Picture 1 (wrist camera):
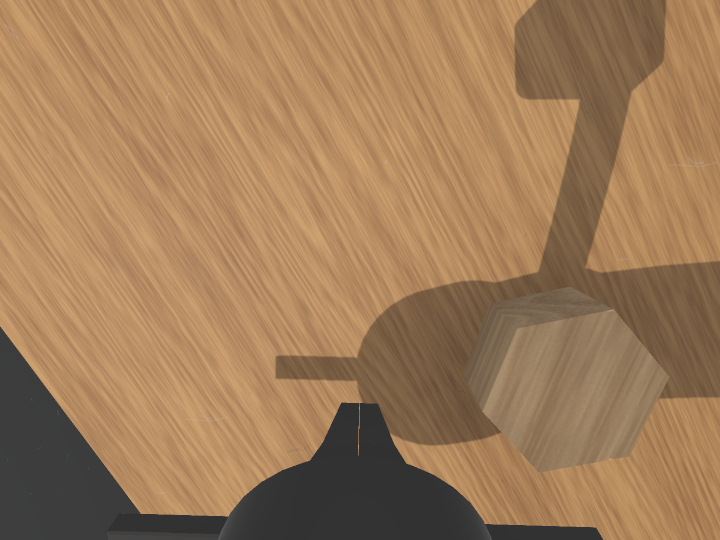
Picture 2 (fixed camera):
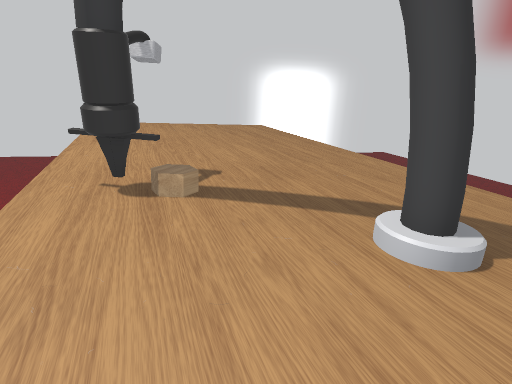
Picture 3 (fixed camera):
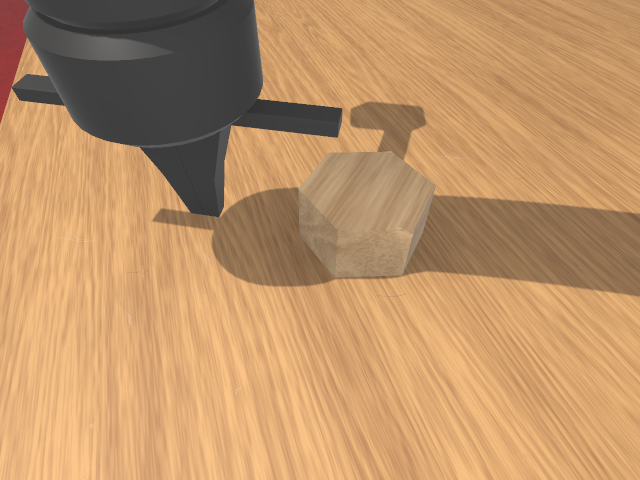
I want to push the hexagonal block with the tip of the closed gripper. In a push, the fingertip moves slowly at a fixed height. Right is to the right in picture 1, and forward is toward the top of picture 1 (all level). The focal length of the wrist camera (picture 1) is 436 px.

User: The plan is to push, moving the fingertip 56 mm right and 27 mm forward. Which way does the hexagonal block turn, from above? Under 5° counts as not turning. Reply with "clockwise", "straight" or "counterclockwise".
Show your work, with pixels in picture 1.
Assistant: The push goes from [359, 409] to [520, 339].
In picture 1, it goes mostly right.
The center of mass is at [555, 374].
The push's line passes above the center of mass.
Pushing right, above the center of mass, turns it clockwise.
Answer: clockwise

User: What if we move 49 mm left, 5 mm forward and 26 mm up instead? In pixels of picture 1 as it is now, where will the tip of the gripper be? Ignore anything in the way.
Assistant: [194, 438]
